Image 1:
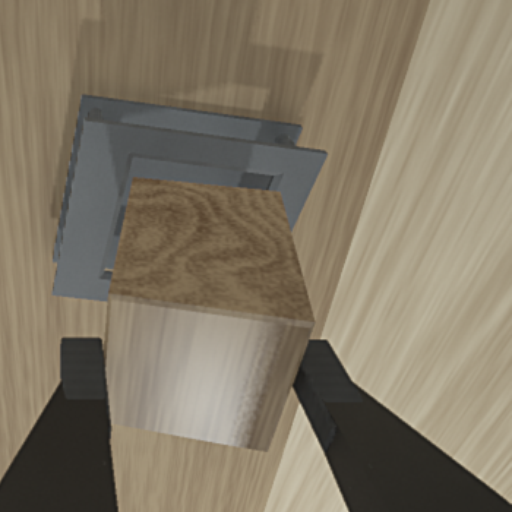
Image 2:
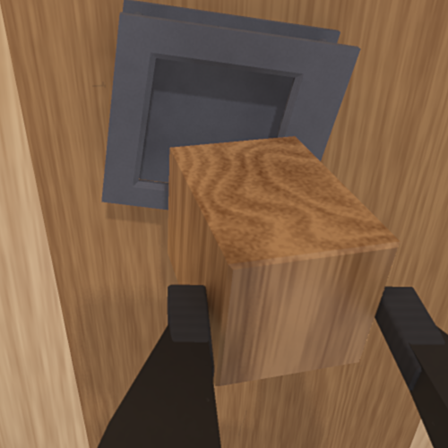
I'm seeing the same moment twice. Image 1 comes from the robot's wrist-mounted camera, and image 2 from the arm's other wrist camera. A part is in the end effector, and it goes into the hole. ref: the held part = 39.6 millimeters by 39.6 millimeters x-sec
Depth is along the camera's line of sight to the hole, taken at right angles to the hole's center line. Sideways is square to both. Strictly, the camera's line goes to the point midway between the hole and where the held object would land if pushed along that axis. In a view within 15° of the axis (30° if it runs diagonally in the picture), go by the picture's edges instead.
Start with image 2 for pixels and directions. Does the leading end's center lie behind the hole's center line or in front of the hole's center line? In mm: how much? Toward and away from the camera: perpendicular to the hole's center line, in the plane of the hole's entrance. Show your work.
Image 2: leading end at (227, 195), hole at (212, 134)
Image 1: leading end at (193, 242), hole at (184, 229)
Let g be the gap along the axis, d the offset away from image 2's camera, and s the offset to the right in image 2
s ≈ 0.6 mm
In image 2 it looks 20.4 mm out along the axis: 0.43 g + 0.9 d = 20.4
In image 1 it looks 4.5 mm out along the axis: 0.57 g - 0.81 d - 0.14 s = 4.5
Solving: g = 24.0 mm, d = 11.2 mm
=> behind, 11.2 mm

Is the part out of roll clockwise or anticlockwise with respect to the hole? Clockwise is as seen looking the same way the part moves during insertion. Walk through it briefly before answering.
Across its leading end, its midline runs from (170, 202) to (282, 189)
Matched to the hole, that would run from (171, 195) to (280, 196)
So it's rolled about 8° anticlockwise
=> anticlockwise

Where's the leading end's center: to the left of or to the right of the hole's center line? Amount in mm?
right, 0.6 mm

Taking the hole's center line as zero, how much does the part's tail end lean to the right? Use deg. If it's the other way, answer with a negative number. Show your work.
Leading end at (227, 195)
50 mm back along its center line: (292, 303)
If it were straight, that would be at (251, 304)
The difference has a component of 41.5 px to the right
At about 4.21 px/mm, that's 41.5 / 4.21 = 9.9 mm
Its tail end leans asin(9.9 / 50) = 11° that way, so its leading end points to the left
=> 11

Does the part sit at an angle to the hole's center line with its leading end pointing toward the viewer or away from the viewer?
toward

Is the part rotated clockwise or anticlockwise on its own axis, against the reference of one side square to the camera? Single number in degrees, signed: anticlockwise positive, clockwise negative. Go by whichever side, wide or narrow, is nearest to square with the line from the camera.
-30

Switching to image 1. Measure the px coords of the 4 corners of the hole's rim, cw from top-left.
(133, 158), (275, 177), (228, 289), (104, 275)

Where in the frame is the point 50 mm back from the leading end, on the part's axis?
(193, 361)

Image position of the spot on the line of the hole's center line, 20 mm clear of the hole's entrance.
(197, 263)

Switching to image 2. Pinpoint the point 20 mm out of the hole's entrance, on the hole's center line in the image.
(217, 160)

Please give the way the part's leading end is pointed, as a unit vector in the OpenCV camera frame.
[-0.20, -0.54, 0.82]

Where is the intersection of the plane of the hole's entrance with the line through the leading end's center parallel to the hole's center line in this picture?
(220, 161)

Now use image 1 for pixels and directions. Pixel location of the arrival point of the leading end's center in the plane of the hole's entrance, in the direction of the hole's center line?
(179, 202)
